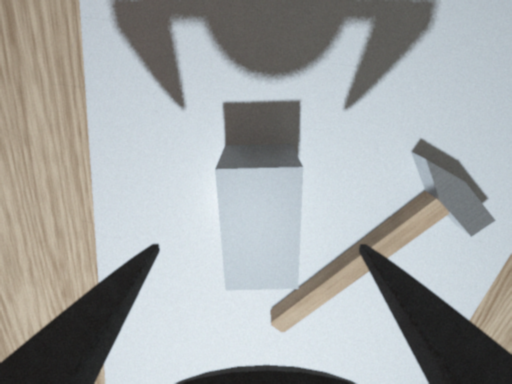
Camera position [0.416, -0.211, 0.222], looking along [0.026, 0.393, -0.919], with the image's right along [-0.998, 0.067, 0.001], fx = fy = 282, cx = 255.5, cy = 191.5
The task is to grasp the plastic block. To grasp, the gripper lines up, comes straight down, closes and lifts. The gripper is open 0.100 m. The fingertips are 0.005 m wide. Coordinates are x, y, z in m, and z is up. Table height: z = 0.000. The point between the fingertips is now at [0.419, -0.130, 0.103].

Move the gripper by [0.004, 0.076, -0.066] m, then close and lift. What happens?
The fingers miss it, and close on air.

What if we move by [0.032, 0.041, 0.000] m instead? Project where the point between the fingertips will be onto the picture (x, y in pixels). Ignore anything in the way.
[206, 311]

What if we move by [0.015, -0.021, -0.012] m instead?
[227, 201]

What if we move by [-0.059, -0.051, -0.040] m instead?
[359, 122]
